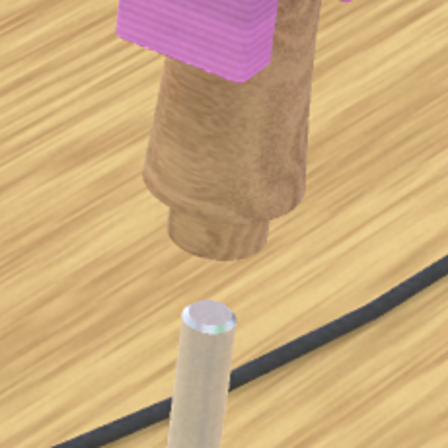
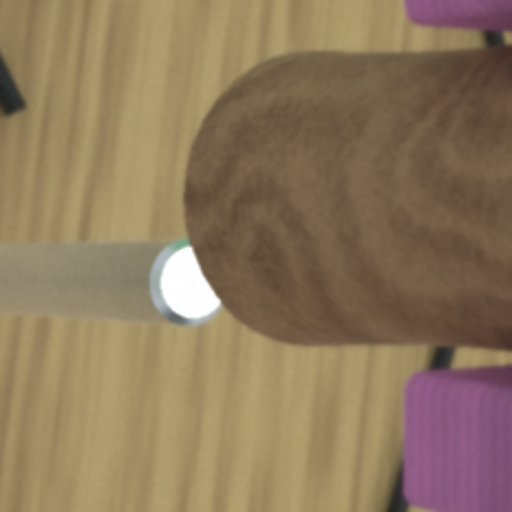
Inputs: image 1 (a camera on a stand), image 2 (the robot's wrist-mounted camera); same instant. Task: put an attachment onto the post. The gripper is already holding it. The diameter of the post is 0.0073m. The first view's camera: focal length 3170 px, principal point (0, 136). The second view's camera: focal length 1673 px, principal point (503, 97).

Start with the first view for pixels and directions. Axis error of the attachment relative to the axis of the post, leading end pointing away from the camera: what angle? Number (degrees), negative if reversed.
-2
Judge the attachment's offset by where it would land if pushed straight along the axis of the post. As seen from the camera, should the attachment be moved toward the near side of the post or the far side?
far
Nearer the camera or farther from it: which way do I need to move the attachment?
Farther from it.
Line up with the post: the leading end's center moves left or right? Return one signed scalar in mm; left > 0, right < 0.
-0.4
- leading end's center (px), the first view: (216, 234)
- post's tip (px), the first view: (210, 312)
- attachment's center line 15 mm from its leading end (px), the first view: (229, 133)
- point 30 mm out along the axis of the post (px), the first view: (233, 121)
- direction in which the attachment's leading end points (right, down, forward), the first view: [-0.07, 0.86, 0.51]
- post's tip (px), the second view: (194, 282)
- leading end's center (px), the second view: (261, 197)
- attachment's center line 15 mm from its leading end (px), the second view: (370, 197)
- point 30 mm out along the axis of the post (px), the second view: (388, 284)
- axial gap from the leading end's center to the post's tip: 17.2 mm
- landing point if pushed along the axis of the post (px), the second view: (162, 205)
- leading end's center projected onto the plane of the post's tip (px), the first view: (203, 343)
